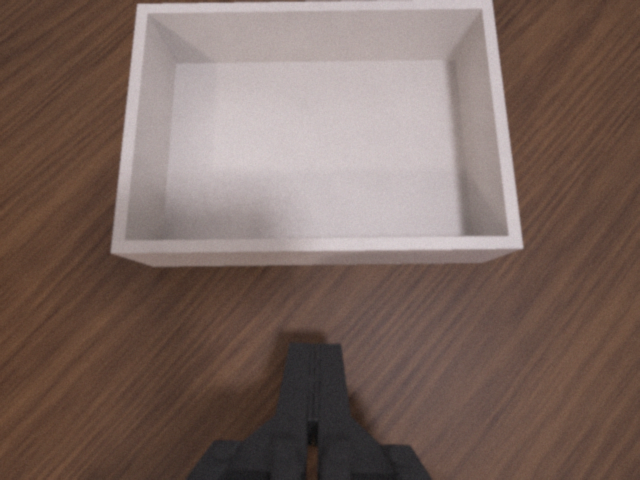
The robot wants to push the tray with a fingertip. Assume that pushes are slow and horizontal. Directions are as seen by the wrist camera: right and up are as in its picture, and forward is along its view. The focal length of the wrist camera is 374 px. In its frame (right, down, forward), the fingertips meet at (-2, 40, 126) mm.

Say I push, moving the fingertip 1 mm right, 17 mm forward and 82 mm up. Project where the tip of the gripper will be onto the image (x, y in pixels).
(319, 129)

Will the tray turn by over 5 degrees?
No.

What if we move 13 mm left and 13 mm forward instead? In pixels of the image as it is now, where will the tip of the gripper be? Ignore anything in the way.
(280, 345)
